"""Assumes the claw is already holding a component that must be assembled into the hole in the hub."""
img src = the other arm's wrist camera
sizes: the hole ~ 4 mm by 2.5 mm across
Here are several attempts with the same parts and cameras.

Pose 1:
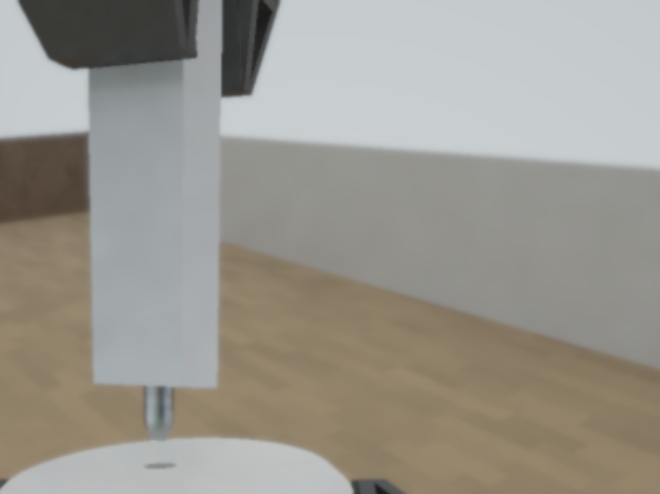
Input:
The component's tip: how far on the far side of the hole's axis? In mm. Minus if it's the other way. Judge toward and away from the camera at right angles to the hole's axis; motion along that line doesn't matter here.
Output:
0
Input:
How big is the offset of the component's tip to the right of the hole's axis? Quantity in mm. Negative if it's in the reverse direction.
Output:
0

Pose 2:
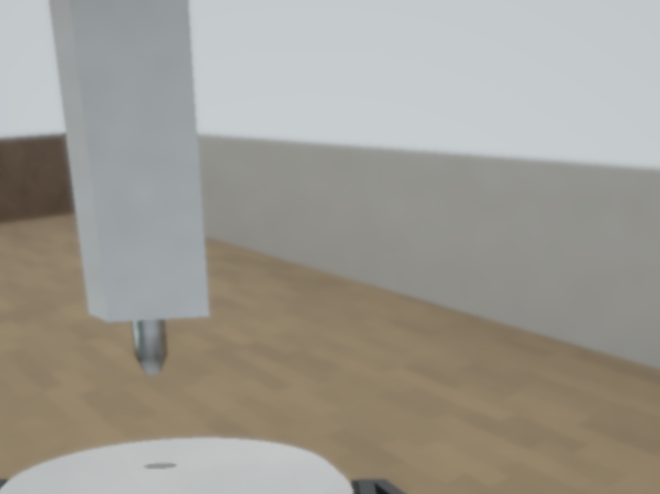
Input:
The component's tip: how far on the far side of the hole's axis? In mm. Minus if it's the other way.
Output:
-1
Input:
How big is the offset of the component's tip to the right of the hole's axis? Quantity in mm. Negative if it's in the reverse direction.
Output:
0

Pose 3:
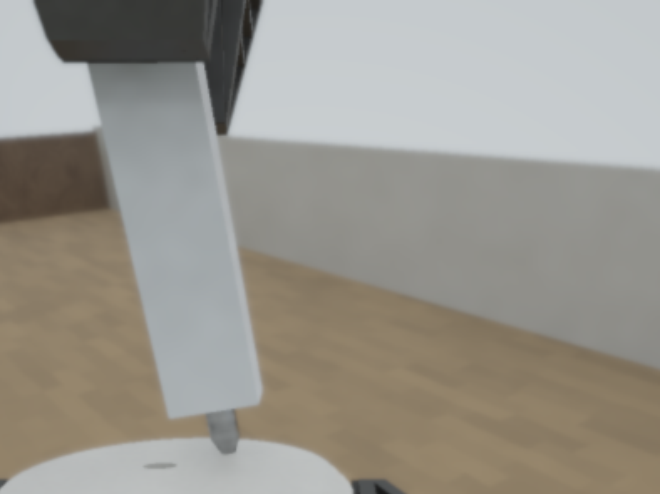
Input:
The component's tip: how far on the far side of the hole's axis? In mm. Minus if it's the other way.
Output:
+3
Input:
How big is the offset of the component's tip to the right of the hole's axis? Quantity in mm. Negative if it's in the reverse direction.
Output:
+8

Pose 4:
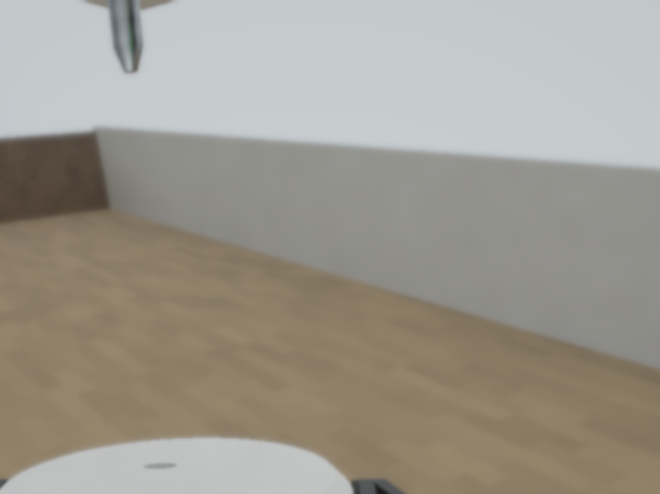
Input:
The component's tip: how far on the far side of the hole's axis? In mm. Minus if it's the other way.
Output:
-1
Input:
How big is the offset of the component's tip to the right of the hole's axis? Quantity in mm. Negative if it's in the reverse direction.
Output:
+1

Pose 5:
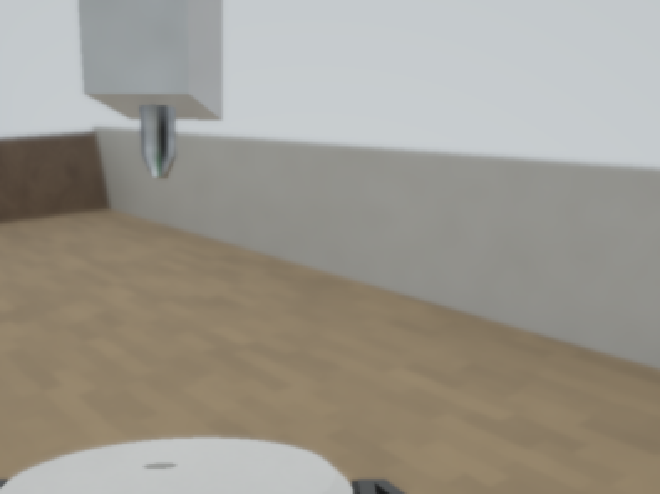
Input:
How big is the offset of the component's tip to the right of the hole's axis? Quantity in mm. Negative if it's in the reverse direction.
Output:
+3
